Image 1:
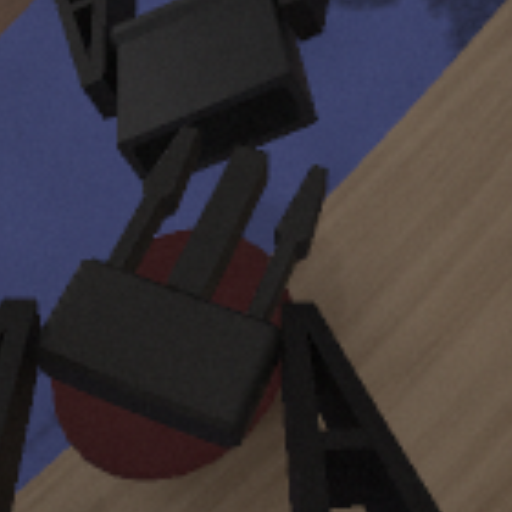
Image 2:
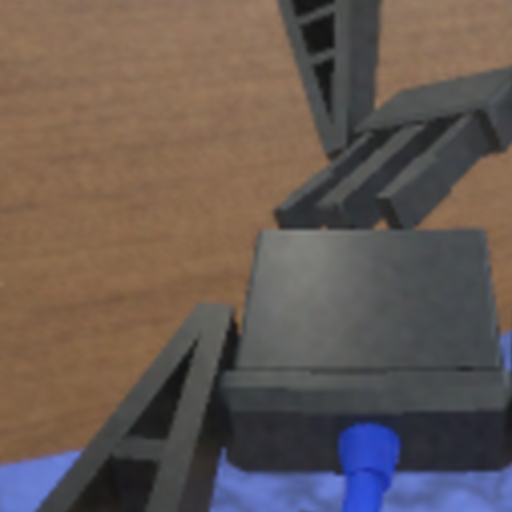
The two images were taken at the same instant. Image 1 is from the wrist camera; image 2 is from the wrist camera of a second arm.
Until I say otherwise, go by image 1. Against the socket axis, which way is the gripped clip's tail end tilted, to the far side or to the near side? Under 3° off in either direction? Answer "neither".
far side

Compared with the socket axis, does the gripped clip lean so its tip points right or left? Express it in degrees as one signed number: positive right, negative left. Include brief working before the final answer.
Tip at (254, 159)
30 mm back along its center line: (176, 317)
If it were straight, that would be at (279, 304)
The difference has a component of 106.1 px left
At about 7.31 px/mm, that's 106.1 / 7.31 = 14.5 mm
Its tail end leans asin(14.5 / 30) = 29° that way, so its tip points right
Final answer: 29

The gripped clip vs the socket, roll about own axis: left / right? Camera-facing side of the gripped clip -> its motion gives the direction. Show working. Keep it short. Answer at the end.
Across its tip, its midline runs from (184, 137) to (327, 181)
Matched to the socket, that would run from (192, 157) to (321, 160)
So it's rolled about 26° right
Final answer: right

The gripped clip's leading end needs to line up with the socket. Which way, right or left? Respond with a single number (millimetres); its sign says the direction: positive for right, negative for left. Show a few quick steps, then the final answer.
Tip at (254, 159), socket at (217, 133)
Gap along the axis ≈ 9.8 mm
Pushed straight in, it lands at (247, 120)
Its miss has a component of 32.4 px right
Scale that way ≈ 6.03 px/mm
Offset = 32.4 / 6.03 = 5.4 mm
Final answer: -5.4

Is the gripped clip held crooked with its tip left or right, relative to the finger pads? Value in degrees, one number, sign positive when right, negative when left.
23

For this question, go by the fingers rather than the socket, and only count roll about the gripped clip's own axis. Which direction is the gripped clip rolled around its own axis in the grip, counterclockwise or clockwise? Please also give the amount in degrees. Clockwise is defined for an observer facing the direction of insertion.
2° counterclockwise

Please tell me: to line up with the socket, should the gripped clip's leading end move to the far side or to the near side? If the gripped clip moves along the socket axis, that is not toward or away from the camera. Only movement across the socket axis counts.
far side
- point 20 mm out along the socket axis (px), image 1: (228, 218)
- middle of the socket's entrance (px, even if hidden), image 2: (372, 263)
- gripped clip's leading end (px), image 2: (335, 224)
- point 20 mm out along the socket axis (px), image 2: (374, 187)
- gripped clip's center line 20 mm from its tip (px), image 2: (402, 162)
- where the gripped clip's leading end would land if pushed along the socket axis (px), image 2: (332, 263)
